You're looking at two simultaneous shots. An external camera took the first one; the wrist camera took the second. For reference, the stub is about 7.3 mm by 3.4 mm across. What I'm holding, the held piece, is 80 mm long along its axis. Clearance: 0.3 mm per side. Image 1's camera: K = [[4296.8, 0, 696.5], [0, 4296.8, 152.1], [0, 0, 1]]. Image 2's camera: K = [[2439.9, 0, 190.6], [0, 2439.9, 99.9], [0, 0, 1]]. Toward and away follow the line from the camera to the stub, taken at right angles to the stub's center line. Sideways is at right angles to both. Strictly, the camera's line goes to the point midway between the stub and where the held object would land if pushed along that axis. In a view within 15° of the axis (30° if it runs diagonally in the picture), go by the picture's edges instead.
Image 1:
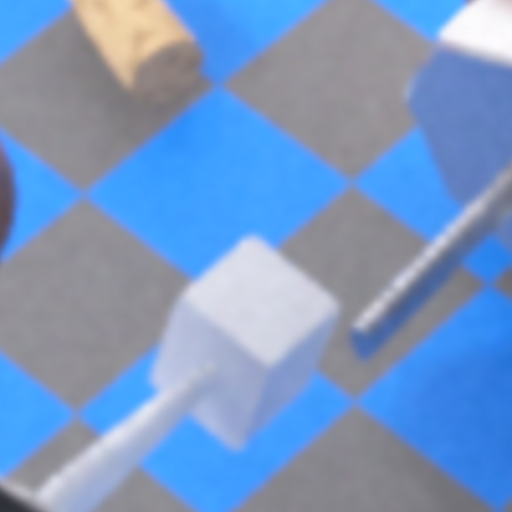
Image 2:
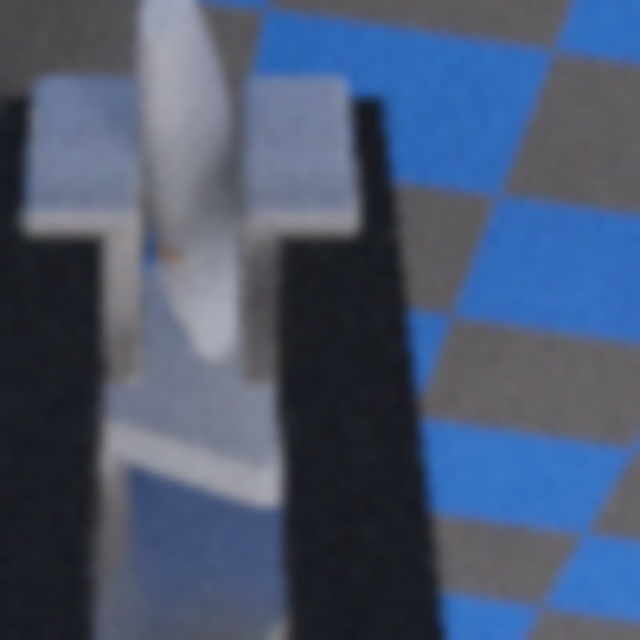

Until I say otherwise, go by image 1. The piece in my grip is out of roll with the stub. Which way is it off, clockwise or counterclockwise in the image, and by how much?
Clockwise, by 13°.
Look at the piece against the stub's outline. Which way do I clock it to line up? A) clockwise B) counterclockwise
B
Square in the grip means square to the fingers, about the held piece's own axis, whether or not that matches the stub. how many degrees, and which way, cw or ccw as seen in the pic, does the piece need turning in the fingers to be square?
19° ccw
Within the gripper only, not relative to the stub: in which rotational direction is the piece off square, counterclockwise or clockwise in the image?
Clockwise
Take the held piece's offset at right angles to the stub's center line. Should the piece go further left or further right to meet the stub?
right
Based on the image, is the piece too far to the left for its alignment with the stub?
Yes
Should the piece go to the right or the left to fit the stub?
It should go to the right.
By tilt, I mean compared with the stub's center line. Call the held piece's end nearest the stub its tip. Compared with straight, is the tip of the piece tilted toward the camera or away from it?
The tip is tilted 11° away from the camera.
